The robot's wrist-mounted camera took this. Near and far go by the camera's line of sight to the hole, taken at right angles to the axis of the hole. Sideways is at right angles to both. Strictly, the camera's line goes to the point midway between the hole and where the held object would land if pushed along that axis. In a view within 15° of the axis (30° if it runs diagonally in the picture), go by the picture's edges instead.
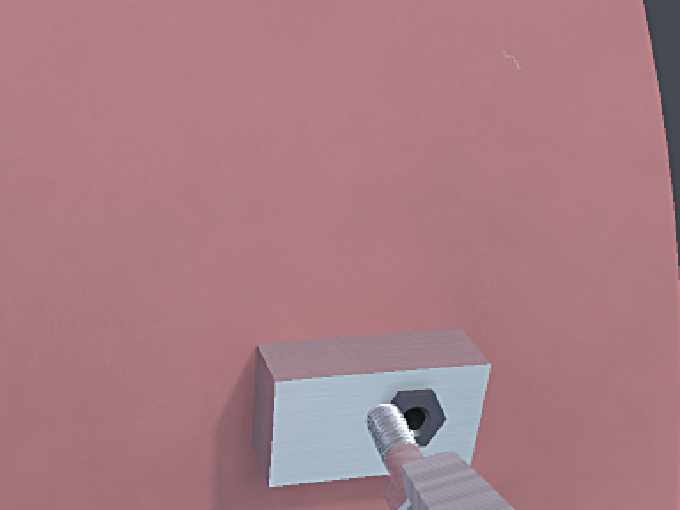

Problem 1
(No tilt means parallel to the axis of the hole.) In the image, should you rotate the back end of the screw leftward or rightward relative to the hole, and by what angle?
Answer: Rightward, 3°
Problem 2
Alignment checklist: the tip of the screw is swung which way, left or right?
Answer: right
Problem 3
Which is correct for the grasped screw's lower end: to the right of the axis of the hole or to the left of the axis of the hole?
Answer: Left
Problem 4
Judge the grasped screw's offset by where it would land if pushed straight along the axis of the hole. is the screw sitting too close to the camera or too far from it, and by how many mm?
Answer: too close to the camera, 42.7 mm
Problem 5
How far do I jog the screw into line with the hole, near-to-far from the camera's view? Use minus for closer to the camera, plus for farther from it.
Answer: +42.7 mm
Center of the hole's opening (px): (414, 422)
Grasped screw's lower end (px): (382, 417)
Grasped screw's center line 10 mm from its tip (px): (401, 456)
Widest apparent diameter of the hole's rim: 28 px
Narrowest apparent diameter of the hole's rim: 21 px
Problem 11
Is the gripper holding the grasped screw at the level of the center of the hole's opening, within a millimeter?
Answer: No
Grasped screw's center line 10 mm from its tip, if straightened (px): (405, 455)
